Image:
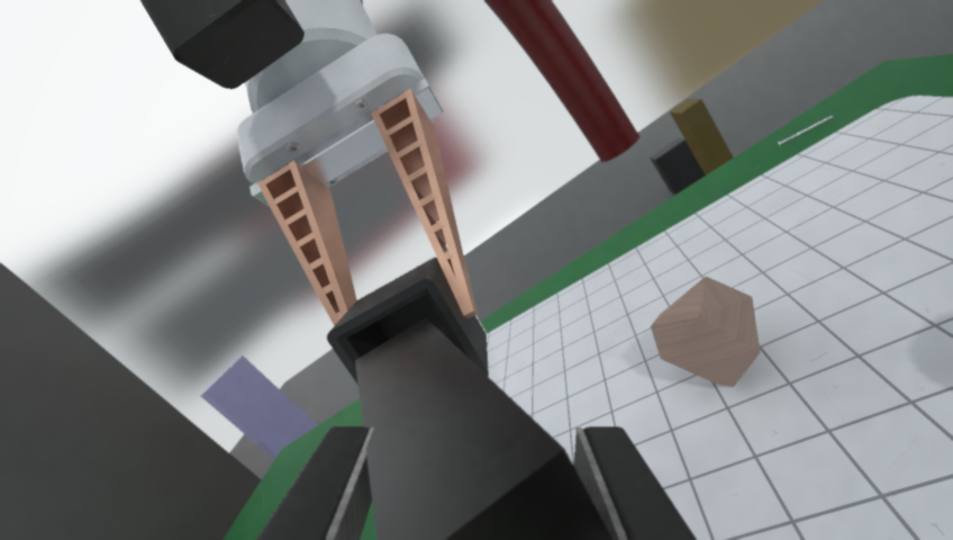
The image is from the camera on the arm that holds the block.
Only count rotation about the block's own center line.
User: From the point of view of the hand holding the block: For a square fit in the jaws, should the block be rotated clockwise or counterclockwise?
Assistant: clockwise
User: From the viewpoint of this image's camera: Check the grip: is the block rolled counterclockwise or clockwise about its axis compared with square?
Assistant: counterclockwise
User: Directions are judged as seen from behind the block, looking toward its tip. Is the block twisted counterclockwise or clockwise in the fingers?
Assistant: counterclockwise
